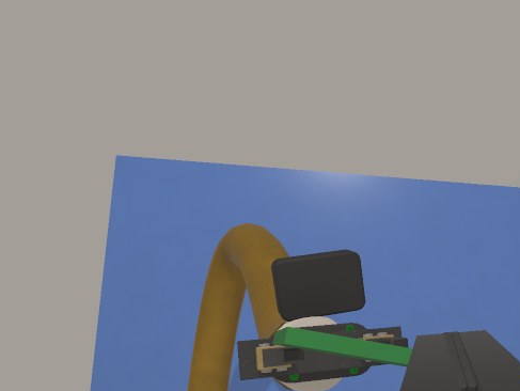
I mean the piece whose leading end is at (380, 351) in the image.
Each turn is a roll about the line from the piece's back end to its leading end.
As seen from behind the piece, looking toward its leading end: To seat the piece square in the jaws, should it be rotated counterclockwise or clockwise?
clockwise

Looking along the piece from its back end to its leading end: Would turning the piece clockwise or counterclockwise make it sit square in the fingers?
clockwise
